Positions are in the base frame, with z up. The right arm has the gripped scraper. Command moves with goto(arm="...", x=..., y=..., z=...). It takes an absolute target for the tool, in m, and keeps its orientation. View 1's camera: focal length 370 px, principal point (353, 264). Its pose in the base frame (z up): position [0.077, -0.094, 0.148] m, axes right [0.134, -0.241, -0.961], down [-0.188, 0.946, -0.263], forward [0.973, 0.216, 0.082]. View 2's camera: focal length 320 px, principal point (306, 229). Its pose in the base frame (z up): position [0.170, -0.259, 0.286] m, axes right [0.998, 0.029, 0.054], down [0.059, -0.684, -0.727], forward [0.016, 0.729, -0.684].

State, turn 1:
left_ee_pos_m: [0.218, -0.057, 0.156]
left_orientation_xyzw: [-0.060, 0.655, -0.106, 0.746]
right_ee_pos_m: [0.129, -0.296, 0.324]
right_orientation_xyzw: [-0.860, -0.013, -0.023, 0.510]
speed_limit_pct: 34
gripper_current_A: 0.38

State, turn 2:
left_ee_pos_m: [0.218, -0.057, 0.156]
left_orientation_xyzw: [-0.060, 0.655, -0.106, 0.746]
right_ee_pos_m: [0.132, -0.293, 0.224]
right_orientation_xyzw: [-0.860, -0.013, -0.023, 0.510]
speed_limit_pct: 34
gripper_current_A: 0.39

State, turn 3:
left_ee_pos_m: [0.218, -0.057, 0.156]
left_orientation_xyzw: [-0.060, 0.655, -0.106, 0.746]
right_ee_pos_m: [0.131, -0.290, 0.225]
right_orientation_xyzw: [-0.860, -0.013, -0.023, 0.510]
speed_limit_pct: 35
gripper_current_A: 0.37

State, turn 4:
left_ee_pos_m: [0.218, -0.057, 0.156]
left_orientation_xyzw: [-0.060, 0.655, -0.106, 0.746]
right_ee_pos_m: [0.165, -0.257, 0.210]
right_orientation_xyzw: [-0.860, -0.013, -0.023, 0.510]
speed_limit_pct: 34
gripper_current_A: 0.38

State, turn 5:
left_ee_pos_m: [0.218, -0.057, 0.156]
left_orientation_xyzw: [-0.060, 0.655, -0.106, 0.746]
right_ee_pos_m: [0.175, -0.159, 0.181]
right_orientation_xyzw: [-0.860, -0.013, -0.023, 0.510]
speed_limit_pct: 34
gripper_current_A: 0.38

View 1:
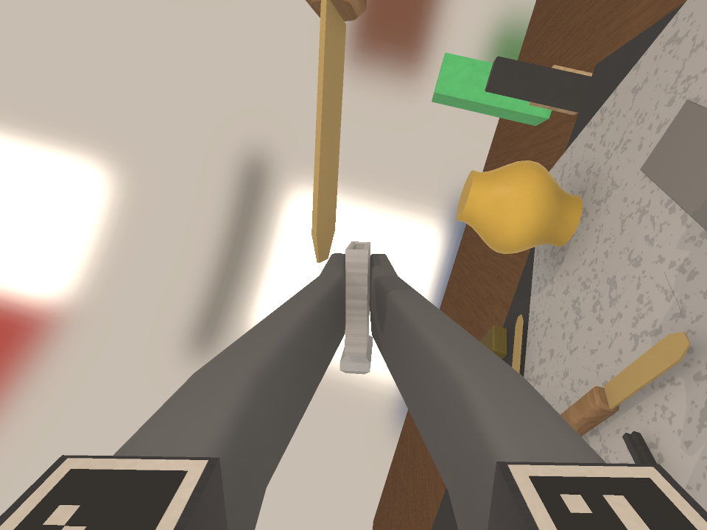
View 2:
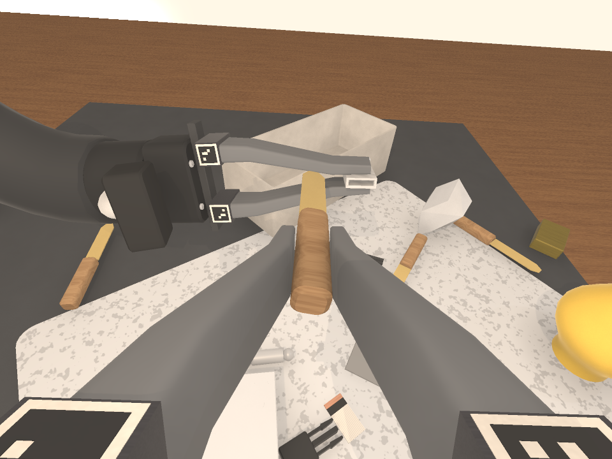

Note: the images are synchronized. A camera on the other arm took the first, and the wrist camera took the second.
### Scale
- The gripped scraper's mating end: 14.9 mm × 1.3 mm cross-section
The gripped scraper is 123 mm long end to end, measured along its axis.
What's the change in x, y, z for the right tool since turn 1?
[0.046, 0.137, -0.143]
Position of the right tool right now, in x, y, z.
[0.175, -0.159, 0.181]
